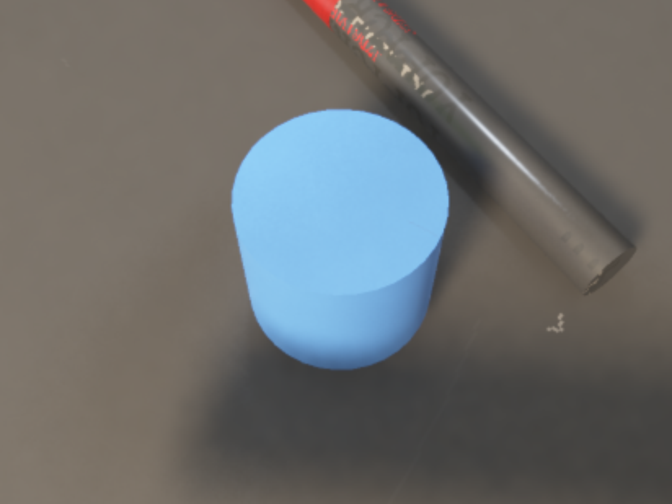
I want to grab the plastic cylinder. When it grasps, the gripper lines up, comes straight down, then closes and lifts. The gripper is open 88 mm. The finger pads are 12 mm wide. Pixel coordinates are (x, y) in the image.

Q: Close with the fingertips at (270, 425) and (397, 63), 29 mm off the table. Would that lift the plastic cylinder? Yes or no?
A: Yes
